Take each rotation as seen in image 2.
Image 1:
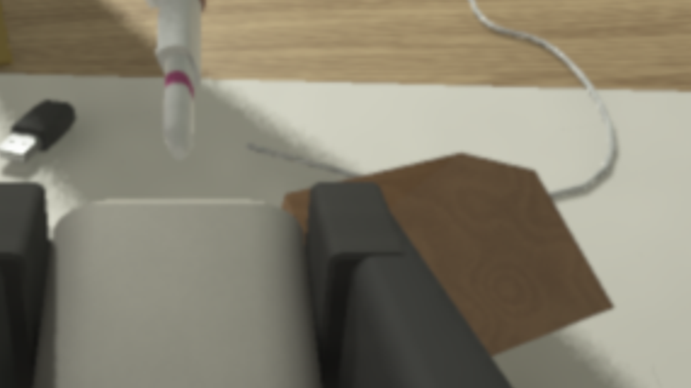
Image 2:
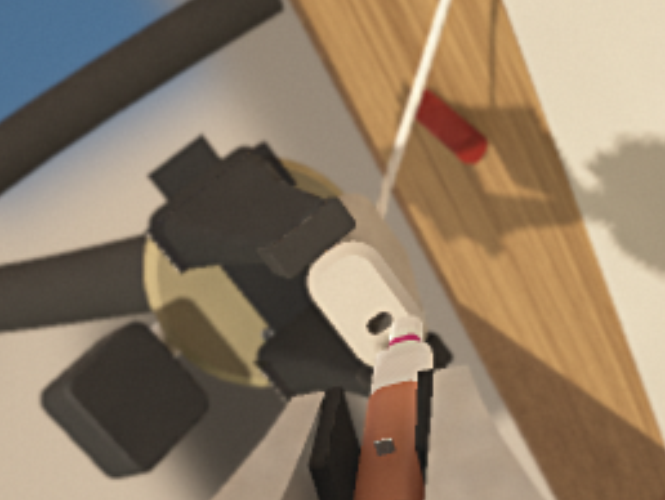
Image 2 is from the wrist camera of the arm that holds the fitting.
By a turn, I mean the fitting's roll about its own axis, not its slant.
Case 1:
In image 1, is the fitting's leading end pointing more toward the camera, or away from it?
Toward
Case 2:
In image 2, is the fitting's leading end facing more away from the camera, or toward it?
Away
